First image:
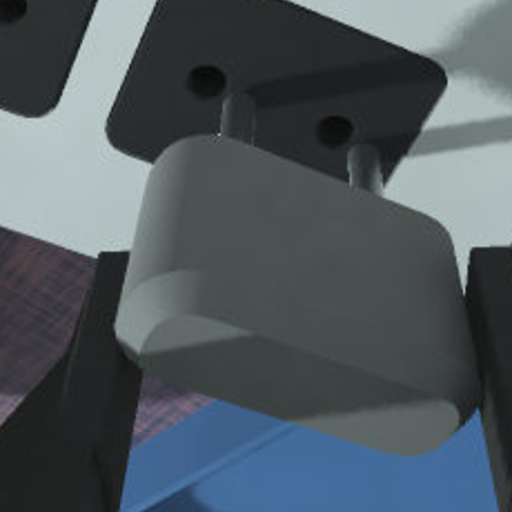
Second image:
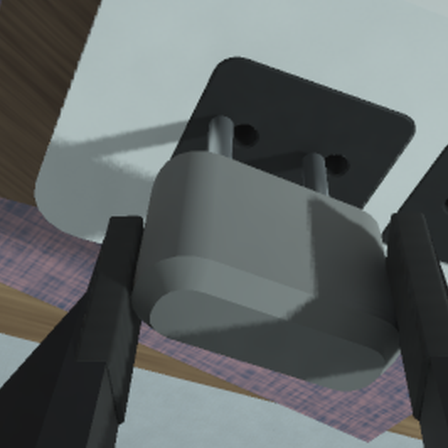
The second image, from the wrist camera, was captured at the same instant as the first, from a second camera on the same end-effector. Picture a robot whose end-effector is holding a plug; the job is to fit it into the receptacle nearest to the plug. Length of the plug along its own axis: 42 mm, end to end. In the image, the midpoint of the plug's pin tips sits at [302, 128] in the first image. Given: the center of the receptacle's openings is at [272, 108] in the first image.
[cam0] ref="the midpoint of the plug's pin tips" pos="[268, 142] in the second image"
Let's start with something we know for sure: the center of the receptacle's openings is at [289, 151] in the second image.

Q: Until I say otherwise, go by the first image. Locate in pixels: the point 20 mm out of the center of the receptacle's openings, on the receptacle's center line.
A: [262, 204]
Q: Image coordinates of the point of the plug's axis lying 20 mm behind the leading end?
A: [303, 231]
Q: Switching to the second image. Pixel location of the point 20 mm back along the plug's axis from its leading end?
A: [269, 221]
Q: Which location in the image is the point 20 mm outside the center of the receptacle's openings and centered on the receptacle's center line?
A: [297, 232]
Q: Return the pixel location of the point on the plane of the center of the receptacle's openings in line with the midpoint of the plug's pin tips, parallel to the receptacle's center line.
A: [267, 140]
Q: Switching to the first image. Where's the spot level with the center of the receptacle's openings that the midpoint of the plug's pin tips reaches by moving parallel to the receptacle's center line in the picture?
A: [302, 126]
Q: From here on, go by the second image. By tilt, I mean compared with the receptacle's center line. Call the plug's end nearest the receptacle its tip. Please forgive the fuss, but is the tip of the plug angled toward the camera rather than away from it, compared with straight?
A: No
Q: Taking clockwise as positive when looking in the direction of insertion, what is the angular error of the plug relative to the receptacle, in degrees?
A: 3°
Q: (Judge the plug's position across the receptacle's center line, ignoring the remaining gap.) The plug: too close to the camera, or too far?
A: Too close
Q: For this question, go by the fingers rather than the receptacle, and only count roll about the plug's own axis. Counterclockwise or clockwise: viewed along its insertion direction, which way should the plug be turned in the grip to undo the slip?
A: It should be turned counterclockwise in the grip.
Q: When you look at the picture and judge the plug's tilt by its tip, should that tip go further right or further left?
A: The tip should go further left.
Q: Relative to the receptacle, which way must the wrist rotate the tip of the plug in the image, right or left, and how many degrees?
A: Left, 2 degrees
